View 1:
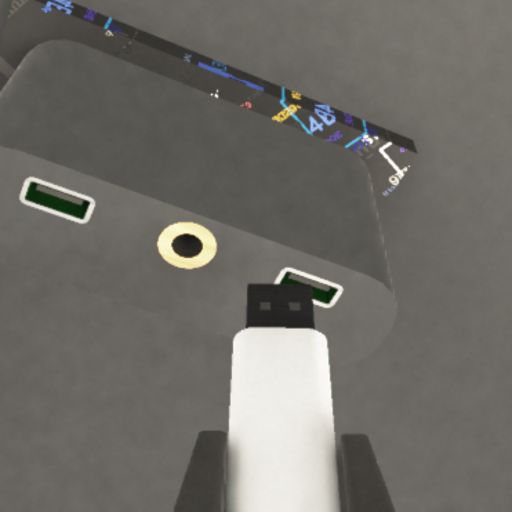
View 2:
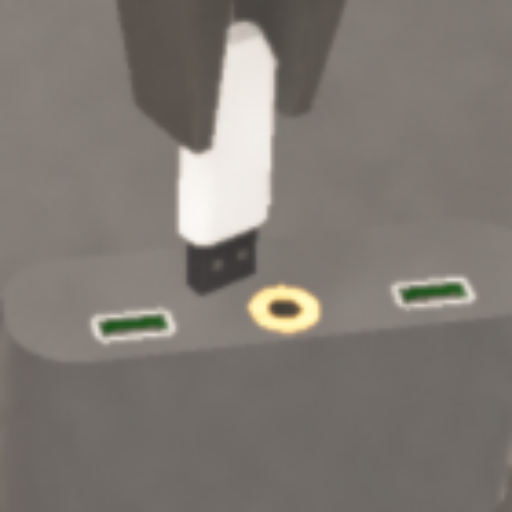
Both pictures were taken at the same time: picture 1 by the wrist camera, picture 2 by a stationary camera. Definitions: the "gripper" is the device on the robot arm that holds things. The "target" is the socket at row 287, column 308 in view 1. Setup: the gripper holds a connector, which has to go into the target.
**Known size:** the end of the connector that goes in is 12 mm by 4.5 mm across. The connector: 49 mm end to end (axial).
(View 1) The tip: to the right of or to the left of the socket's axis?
left

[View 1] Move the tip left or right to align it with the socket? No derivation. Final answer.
right

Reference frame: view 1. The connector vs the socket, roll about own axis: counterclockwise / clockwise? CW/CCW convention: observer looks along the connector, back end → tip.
counterclockwise

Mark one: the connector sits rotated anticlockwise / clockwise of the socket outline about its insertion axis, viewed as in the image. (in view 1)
anticlockwise

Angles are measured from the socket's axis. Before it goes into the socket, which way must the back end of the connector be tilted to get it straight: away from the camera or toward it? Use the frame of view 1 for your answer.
The back end must be tilted 3° toward the camera.

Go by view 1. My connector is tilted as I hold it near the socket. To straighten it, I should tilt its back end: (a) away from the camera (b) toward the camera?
b

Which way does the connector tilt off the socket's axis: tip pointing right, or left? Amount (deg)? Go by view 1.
0°

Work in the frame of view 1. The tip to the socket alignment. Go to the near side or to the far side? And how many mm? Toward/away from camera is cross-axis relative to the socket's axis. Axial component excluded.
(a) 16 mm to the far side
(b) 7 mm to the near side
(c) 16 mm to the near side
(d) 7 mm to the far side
a

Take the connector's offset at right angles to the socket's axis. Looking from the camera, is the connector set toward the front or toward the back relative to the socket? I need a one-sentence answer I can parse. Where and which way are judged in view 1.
It is set toward the front.
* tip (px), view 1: [279, 291]
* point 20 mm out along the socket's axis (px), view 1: [312, 359]
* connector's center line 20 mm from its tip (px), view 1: [280, 381]
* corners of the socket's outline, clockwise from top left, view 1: [286, 270], [339, 288], [328, 304], [276, 286]
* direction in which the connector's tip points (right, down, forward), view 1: [0.01, -0.53, 0.85]
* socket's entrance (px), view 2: [133, 325]
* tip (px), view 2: [220, 280]
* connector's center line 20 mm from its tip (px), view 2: [224, 184]
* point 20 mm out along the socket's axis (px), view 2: [138, 237]
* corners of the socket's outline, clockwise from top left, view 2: [96, 320], [164, 313], [170, 330], [102, 338]
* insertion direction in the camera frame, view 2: [-0.03, 0.73, 0.69]
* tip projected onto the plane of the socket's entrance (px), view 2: [214, 358]
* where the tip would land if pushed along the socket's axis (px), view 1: [278, 231]

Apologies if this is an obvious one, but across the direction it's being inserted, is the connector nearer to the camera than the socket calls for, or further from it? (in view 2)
nearer

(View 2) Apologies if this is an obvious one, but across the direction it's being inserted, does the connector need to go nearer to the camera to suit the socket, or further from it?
further

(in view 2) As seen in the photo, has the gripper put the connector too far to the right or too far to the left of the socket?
It has put it too far to the right.
